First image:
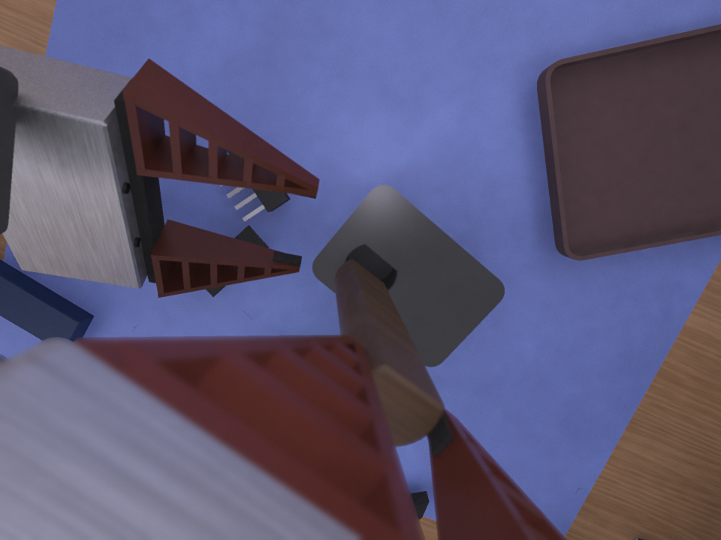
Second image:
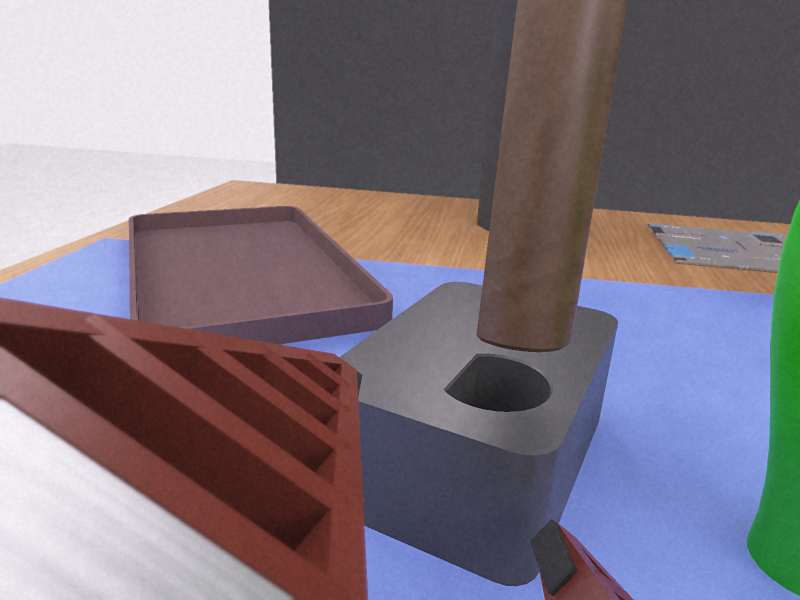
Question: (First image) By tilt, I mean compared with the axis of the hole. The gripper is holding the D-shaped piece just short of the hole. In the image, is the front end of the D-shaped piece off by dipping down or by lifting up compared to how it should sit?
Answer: up
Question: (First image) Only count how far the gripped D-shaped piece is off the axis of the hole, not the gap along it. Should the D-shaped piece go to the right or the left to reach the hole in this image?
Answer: The right
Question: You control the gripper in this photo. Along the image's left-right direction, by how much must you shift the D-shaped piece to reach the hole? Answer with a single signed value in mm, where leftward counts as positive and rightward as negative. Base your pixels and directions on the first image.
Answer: -5.3 mm
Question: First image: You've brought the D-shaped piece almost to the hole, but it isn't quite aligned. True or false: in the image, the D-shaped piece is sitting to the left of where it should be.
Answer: True
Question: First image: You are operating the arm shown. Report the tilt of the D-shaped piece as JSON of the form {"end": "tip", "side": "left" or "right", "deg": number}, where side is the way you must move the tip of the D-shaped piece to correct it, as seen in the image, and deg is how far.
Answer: {"end": "tip", "side": "right", "deg": 8}
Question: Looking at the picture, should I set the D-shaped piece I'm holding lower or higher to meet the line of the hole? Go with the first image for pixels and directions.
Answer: higher
